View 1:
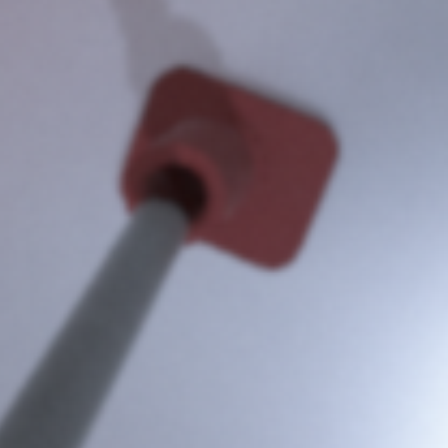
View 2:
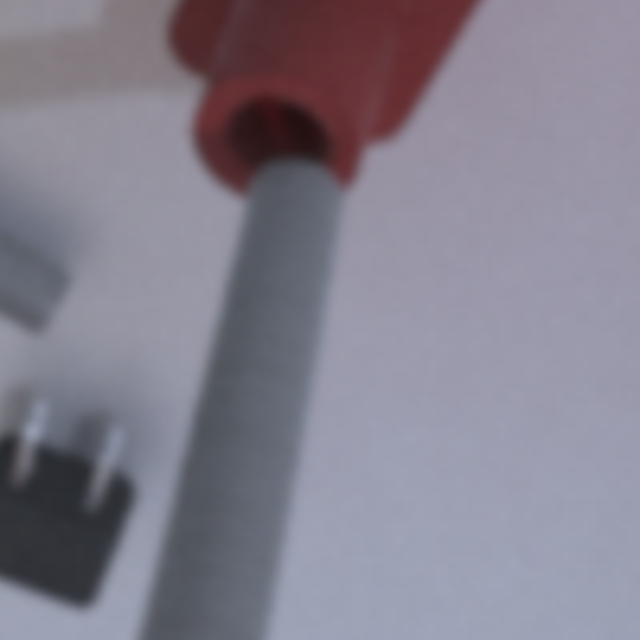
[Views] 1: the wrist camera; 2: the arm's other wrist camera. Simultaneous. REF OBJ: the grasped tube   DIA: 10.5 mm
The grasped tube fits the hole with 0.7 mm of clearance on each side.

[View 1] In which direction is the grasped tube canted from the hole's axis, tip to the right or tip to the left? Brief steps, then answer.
Tip at (157, 229)
50 mm back along its center line: (79, 368)
If it were straight, that would be at (45, 338)
The difference has a component of 34.4 px to the right
At about 7.09 px/mm, that's 34.4 / 7.09 = 4.9 mm
Its rear end leans asin(4.9 / 50) = 6° that way, so its tip points to the left
Answer: left

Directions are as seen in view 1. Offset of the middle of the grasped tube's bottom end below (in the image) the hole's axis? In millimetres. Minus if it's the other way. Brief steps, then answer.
Tip at (157, 229), hole at (174, 196)
Gap along the axis ≈ 7.6 mm
Pushed straight in, it lands at (170, 217)
Its miss has a component of 21.4 px toward the bottom of the picture
Scale that way ≈ 5.36 px/mm
Offset = 21.4 / 5.36 = 4.0 mm
Answer: 4.0

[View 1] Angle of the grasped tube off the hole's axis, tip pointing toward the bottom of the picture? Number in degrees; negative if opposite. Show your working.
Tip at (157, 229)
50 mm back along its center line: (79, 368)
If it were straight, that would be at (45, 338)
The difference has a component of 25.2 px toward the bottom of the picture
At about 6.78 px/mm, that's 25.2 / 6.78 = 3.7 mm
Its rear end leans asin(3.7 / 50) = 4° that way, so its tip points toward the top of the picture
Answer: -4
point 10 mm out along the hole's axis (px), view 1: (157, 211)
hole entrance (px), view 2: (275, 145)
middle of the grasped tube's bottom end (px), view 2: (296, 201)
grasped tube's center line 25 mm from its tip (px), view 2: (263, 360)
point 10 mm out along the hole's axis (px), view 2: (255, 206)
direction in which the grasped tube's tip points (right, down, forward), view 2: [0.17, -0.64, 0.75]
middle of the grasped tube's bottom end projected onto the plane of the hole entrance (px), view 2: (310, 156)
